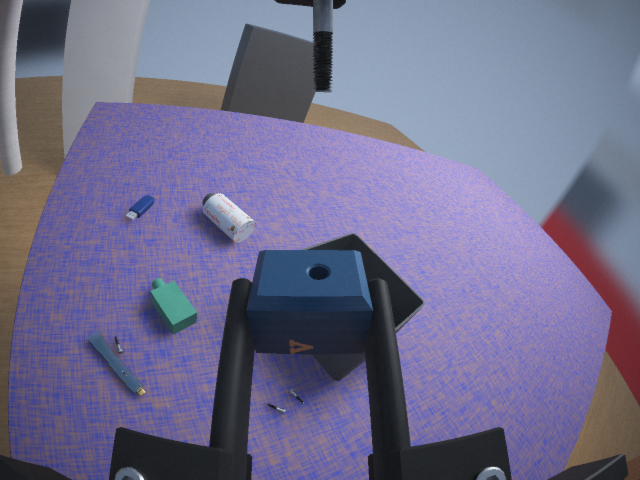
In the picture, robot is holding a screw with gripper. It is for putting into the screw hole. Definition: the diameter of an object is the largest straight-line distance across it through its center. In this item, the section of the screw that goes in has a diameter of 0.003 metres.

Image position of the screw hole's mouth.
(318, 271)
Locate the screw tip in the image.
(322, 92)
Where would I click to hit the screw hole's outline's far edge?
(318, 265)
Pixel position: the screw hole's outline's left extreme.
(308, 271)
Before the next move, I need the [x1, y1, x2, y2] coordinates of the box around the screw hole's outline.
[308, 265, 328, 278]
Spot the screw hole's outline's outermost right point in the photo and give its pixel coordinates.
(328, 271)
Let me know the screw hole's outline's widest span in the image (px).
20
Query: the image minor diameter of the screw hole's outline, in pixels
13
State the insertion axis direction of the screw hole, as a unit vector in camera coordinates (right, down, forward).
[-0.02, 0.84, 0.55]
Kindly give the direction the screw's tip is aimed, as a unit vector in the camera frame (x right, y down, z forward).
[0.00, 0.90, 0.44]
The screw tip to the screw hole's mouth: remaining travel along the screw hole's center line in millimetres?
33.7 mm
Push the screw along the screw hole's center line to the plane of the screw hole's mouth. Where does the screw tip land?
(318, 271)
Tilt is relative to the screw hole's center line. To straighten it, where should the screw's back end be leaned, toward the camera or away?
It should be leaned toward the camera.
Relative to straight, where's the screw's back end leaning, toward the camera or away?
It's leaning away from the camera.
